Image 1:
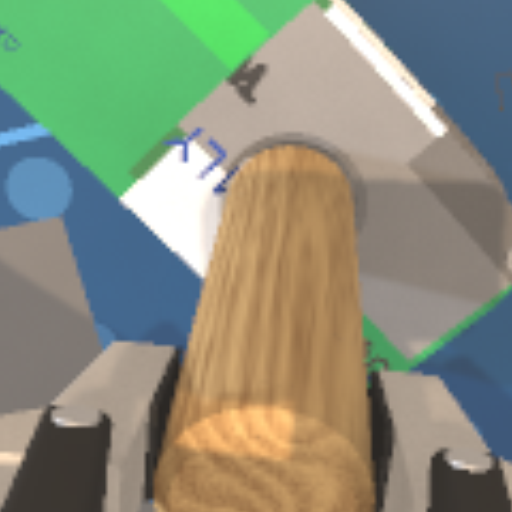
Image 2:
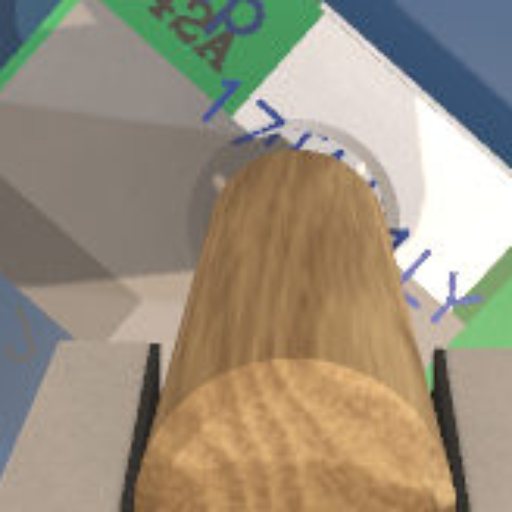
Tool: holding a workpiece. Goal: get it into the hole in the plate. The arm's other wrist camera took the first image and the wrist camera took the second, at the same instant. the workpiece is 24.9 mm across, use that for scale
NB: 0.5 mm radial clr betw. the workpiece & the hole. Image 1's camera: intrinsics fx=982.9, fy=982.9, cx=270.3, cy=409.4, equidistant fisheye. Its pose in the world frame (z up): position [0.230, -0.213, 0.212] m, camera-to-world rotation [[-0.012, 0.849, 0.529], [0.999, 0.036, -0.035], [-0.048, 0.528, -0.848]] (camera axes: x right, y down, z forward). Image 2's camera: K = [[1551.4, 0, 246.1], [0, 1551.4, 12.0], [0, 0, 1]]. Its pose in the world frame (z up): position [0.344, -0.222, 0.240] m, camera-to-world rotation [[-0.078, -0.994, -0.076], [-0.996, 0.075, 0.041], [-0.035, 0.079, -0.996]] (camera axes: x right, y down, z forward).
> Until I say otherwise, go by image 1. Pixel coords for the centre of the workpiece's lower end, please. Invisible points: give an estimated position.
(290, 202)

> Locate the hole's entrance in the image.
(293, 203)

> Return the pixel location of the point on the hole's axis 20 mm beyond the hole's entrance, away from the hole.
(289, 241)

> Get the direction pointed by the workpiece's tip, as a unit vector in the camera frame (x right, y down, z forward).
[0.05, -0.53, 0.85]

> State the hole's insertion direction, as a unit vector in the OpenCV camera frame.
[0.05, -0.53, 0.85]

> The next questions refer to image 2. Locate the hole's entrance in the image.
(293, 224)

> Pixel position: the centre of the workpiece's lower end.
(297, 235)

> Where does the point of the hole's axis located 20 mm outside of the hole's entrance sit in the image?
(292, 257)

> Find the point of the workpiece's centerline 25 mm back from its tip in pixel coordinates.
(297, 280)

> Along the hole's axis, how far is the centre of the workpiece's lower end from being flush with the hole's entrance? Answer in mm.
2 mm

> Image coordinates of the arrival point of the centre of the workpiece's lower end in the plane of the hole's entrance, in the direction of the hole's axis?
(297, 231)

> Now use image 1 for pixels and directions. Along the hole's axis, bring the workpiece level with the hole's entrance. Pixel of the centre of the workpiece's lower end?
(290, 198)

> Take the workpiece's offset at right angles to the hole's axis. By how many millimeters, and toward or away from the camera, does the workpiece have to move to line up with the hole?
1 mm away from the camera.

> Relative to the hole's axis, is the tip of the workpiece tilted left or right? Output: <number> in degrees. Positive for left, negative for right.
0

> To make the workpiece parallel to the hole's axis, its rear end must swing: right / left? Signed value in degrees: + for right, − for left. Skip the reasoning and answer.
0

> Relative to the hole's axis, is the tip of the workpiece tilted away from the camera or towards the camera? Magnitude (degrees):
0°

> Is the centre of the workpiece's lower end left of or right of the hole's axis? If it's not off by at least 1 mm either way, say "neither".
neither

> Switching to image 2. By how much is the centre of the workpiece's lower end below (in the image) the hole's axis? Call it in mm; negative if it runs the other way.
1

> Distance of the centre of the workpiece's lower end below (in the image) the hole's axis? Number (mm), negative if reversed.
1
